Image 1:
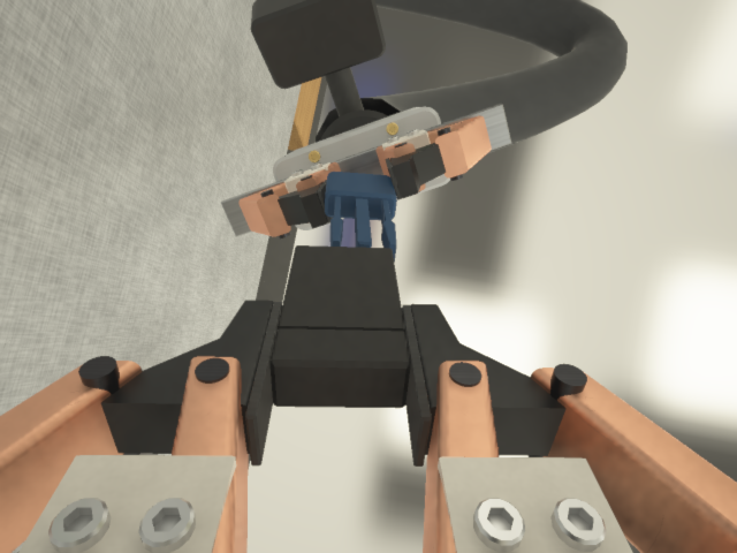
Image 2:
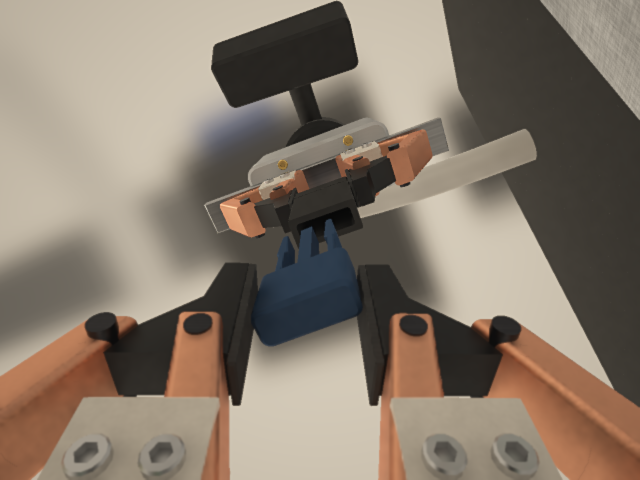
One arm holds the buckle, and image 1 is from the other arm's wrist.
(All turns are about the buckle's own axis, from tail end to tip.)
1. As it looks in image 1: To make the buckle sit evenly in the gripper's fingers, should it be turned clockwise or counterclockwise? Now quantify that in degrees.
counterclockwise, 23.7°
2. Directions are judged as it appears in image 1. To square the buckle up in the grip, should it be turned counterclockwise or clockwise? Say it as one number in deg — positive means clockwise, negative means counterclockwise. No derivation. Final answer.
-23.7
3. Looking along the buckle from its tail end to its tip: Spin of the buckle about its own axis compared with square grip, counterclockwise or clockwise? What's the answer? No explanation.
counterclockwise
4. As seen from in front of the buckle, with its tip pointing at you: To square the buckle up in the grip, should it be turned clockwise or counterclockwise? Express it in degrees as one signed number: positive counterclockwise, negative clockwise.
+23.7
